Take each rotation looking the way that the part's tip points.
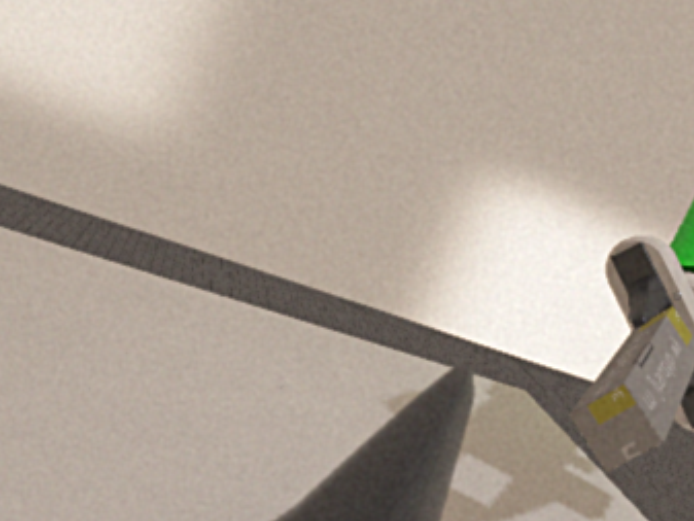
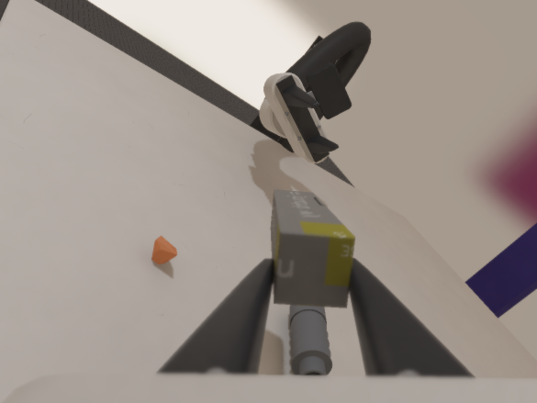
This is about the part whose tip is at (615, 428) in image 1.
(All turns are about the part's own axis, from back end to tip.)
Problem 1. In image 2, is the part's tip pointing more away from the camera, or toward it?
away
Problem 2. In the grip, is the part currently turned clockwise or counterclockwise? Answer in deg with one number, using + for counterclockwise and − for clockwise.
-7
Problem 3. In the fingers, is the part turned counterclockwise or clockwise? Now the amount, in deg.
7 degrees clockwise
